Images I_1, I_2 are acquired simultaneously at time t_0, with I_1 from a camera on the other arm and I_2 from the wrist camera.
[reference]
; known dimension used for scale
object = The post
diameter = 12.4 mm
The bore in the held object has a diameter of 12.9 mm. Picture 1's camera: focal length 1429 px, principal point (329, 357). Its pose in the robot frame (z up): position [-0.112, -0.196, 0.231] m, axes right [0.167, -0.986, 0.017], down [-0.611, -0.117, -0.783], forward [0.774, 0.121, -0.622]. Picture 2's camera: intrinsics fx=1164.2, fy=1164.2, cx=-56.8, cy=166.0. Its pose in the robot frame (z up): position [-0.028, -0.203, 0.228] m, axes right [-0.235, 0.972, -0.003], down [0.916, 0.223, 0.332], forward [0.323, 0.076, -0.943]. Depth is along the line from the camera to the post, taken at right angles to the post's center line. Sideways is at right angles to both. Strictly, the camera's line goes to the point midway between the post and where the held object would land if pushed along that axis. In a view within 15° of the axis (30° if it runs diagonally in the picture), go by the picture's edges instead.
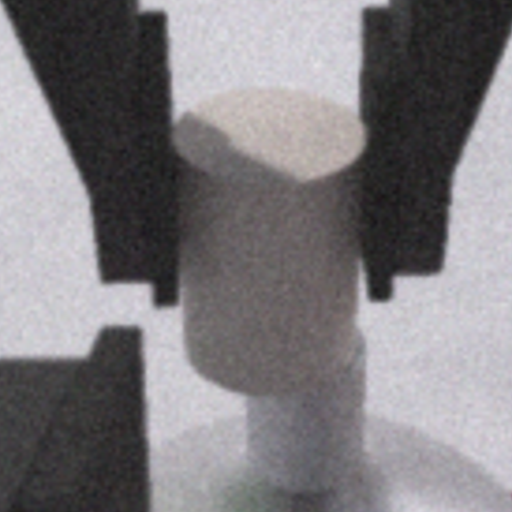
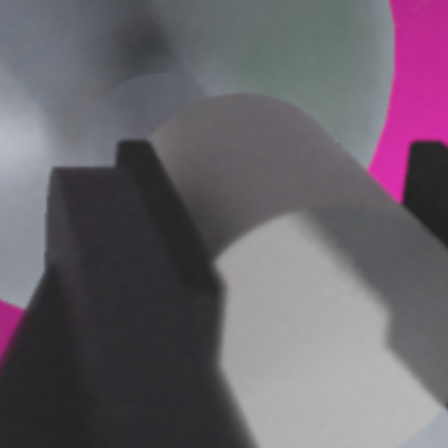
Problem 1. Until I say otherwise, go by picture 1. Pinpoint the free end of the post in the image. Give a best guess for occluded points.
(305, 344)
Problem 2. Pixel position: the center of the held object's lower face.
(270, 343)
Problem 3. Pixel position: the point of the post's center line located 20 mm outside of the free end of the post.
(307, 172)
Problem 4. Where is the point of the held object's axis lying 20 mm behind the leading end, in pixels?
(269, 171)
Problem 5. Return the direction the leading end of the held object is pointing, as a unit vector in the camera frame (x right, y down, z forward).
[-0.02, 0.78, 0.63]
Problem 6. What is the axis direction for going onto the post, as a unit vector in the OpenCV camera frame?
[-0.02, 0.78, 0.62]
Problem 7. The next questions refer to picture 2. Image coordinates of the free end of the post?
(186, 197)
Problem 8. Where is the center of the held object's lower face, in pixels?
(233, 198)
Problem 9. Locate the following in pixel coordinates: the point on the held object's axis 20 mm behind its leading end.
(306, 312)
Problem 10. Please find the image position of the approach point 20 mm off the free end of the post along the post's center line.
(249, 312)
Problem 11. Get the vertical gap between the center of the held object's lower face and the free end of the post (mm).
0.2 mm
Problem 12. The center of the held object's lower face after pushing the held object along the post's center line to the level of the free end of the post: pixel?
(232, 197)
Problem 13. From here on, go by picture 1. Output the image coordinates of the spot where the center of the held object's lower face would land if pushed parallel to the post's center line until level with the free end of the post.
(270, 345)
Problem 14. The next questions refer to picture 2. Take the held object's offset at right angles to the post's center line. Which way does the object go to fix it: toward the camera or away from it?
Toward the camera, 1.9 mm.
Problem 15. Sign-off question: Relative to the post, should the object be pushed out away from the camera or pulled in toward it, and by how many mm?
In toward the camera, 1.9 mm
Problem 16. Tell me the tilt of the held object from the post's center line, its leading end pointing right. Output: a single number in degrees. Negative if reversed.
0.1
